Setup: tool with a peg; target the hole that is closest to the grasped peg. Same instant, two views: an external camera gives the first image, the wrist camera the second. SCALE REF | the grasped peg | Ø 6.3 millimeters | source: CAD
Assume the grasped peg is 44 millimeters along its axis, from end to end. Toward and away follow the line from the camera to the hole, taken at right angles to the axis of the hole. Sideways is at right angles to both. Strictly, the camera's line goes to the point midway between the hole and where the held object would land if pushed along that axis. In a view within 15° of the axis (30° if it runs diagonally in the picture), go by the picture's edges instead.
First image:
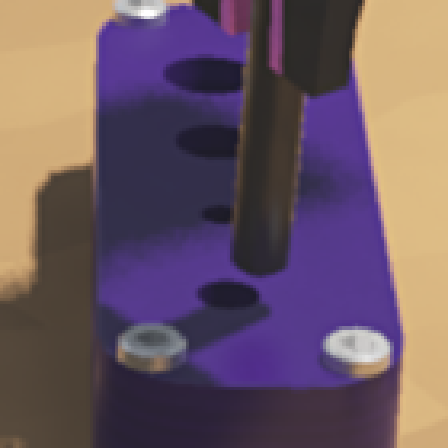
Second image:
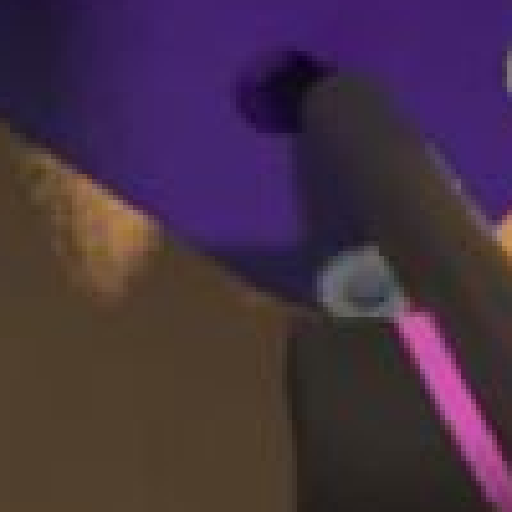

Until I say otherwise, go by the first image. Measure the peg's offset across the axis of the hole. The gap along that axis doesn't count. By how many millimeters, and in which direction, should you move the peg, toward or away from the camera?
2.3 mm away from the camera

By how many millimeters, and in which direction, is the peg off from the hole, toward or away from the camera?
2.3 mm toward the camera

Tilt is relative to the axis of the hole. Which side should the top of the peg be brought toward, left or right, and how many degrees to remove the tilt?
Left, 2°

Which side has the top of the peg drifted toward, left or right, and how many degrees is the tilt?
Right, 2°

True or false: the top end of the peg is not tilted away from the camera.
True
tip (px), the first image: (259, 265)
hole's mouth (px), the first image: (228, 294)
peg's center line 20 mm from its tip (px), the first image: (273, 106)
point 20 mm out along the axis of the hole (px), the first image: (237, 122)
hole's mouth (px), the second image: (281, 92)
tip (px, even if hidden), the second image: (343, 103)
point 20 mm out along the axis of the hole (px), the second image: (314, 202)
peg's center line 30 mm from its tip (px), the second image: (496, 335)
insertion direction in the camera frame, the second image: [0.11, -0.37, 0.92]
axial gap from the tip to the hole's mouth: 4.8 mm
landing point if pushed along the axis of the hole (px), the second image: (334, 80)
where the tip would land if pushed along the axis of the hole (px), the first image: (256, 306)

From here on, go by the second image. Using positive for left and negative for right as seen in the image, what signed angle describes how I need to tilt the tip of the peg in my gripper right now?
-6°

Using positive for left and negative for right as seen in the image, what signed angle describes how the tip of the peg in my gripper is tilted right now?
6°
